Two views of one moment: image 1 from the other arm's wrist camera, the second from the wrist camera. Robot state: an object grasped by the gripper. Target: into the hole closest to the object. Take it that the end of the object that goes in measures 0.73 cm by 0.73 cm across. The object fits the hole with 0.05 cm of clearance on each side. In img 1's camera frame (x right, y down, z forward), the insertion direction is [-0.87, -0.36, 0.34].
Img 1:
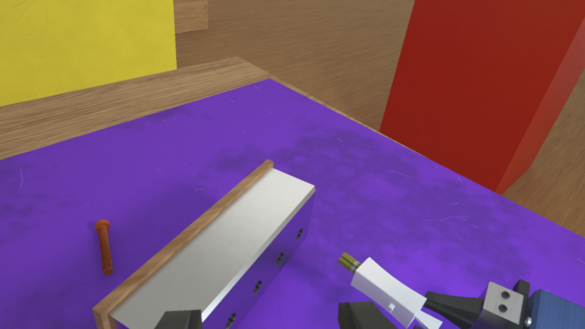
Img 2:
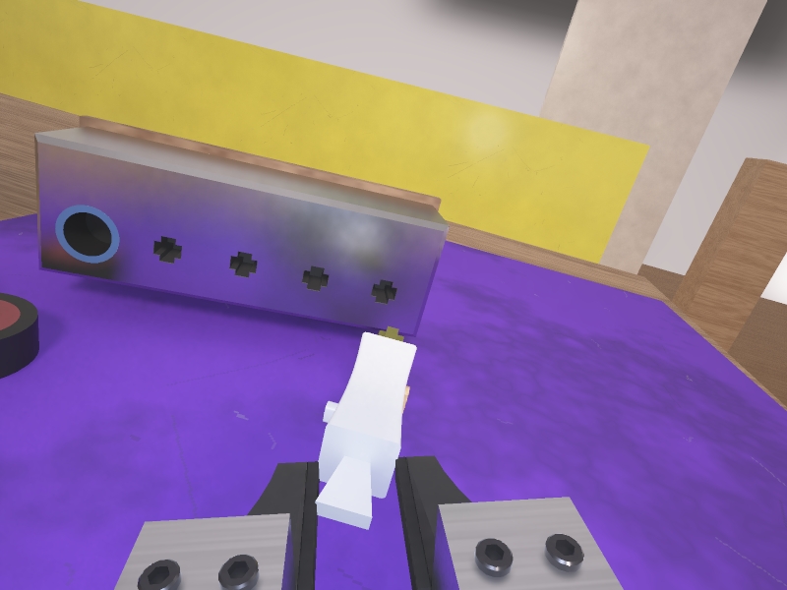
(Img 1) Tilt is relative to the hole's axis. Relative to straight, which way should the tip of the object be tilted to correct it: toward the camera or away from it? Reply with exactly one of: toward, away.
toward
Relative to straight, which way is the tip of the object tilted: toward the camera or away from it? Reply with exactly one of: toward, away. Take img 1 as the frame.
away
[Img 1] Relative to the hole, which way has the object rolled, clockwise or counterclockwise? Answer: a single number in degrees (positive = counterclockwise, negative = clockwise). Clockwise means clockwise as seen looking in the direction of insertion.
1.1
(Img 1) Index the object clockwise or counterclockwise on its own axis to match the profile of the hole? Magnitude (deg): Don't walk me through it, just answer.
1.1° clockwise
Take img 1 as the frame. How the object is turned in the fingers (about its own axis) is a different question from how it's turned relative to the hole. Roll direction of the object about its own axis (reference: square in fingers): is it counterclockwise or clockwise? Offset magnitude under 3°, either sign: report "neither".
Clockwise
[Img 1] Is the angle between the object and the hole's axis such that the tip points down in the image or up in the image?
Up
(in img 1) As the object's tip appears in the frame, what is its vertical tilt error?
Tip tilted up
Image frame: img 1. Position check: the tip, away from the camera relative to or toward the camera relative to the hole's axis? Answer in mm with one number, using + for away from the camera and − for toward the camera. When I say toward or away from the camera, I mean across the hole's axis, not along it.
1.5
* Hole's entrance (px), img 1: (299, 234)
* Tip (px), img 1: (341, 257)
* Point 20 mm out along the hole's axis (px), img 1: (328, 248)
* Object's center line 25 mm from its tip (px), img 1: (376, 283)
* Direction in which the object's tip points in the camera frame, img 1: [-0.73, -0.49, 0.47]
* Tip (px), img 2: (390, 337)
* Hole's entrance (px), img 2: (384, 292)
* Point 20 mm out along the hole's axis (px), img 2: (389, 317)
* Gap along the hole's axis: 29.3 mm
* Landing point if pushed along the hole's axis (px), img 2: (382, 297)
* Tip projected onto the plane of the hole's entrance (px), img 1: (299, 236)
